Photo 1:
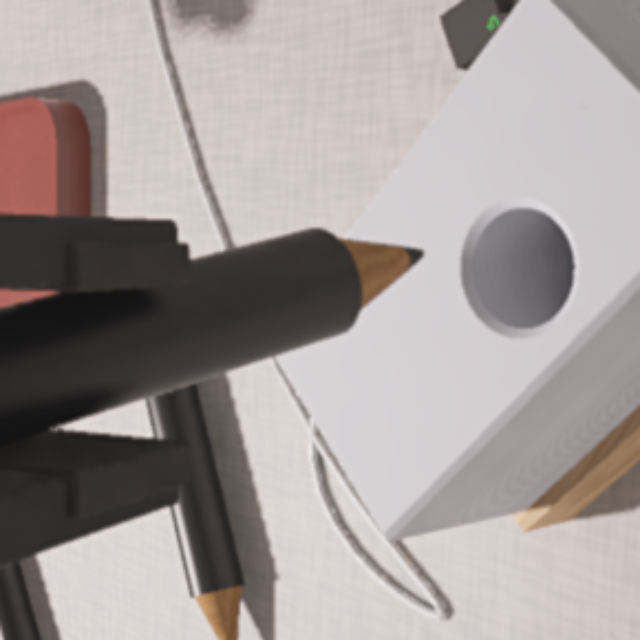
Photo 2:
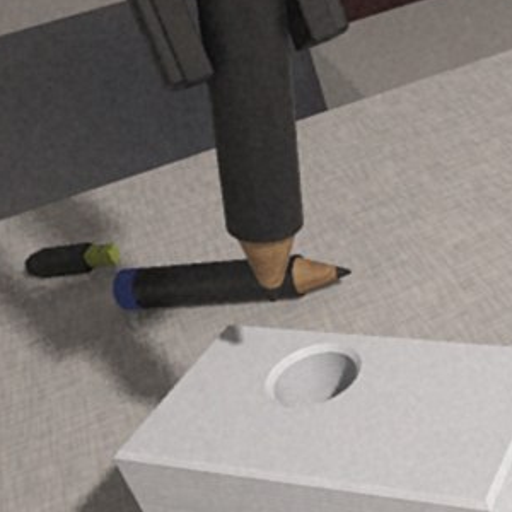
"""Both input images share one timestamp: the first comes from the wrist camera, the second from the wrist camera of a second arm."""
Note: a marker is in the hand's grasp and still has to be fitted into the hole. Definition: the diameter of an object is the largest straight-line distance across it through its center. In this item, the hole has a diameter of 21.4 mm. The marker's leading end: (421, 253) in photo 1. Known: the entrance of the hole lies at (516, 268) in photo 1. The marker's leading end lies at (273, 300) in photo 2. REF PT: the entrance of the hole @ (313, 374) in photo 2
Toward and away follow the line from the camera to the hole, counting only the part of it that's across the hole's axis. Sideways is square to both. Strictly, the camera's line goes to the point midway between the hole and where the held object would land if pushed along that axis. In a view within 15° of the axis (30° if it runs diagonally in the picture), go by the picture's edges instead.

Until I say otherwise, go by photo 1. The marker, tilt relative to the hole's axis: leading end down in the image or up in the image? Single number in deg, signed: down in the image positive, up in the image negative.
-11

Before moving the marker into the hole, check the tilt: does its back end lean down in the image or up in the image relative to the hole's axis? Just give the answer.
down

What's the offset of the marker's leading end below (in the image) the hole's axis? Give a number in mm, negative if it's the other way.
-2.7

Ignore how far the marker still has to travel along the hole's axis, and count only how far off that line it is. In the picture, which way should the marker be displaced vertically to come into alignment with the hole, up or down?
Down

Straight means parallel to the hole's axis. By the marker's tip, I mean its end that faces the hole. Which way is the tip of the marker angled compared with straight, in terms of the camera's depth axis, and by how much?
Toward the camera, 5°

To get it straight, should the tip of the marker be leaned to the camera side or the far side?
Lean it 5° to the far side.
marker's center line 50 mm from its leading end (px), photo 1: (166, 327)
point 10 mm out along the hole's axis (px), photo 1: (479, 269)
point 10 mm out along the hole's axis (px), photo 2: (302, 343)
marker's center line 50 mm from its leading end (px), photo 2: (252, 103)
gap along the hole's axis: 24.6 mm
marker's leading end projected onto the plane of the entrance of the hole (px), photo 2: (303, 378)
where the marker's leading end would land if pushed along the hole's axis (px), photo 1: (515, 252)
